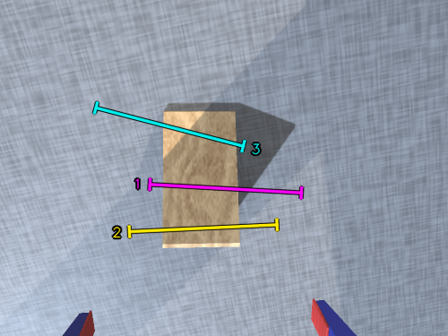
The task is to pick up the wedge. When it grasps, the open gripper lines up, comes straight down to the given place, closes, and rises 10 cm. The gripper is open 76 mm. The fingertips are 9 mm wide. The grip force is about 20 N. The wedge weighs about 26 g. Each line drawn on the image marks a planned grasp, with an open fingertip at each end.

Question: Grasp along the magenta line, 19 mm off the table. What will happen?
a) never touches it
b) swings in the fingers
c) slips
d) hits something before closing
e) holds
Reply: e
